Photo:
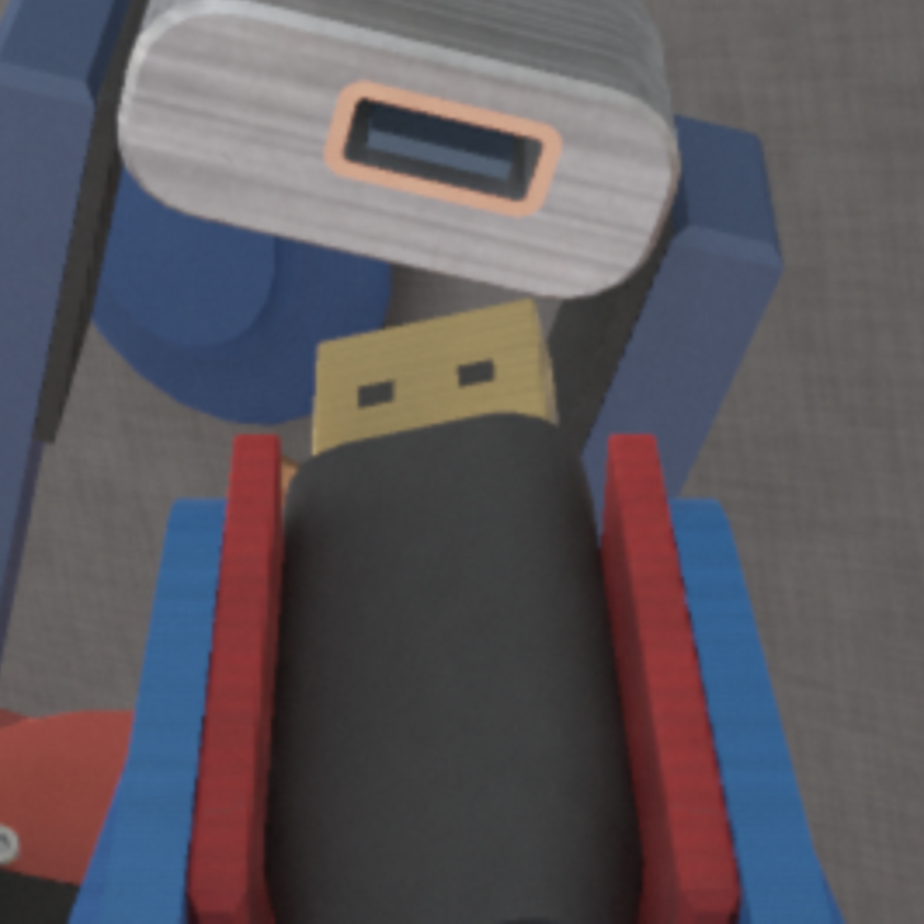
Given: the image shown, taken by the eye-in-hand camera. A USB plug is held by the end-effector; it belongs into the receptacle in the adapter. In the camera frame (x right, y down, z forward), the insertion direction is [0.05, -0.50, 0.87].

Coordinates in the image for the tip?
[434, 351]

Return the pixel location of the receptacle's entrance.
[442, 150]

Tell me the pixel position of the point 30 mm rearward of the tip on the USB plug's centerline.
[450, 795]

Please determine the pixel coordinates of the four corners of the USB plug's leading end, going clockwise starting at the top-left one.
[316, 341], [533, 294], [551, 360], [338, 405]

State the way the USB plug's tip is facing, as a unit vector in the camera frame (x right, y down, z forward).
[0.00, -0.48, 0.88]

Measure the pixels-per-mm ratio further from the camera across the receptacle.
13.1

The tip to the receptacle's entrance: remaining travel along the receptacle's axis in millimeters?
23.4 mm

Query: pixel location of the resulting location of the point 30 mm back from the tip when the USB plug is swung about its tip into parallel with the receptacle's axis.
[415, 802]

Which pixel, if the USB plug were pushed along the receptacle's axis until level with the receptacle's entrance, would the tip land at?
[443, 129]

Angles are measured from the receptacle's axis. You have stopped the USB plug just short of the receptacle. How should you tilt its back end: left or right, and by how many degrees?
Left, 3°

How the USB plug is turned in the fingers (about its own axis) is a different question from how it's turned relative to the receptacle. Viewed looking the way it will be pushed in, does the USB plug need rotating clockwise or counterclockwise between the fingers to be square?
clockwise

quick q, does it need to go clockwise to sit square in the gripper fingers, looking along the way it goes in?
yes

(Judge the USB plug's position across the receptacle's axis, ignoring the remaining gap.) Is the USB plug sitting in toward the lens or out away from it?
in

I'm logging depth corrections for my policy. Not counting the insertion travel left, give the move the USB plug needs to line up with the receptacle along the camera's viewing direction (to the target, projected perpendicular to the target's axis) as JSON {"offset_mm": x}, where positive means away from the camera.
{"offset_mm": 1.6}

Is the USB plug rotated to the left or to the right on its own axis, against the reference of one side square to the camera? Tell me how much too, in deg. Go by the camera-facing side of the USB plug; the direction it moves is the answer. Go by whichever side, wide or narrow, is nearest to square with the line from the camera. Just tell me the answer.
Left, 12°

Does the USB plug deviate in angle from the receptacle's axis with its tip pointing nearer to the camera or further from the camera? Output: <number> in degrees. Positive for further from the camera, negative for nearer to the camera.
1

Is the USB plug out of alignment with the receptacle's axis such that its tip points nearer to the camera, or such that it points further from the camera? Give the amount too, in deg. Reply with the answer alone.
Further, 1°

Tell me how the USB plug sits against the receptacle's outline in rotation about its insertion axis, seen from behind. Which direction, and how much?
Counterclockwise, 29 degrees
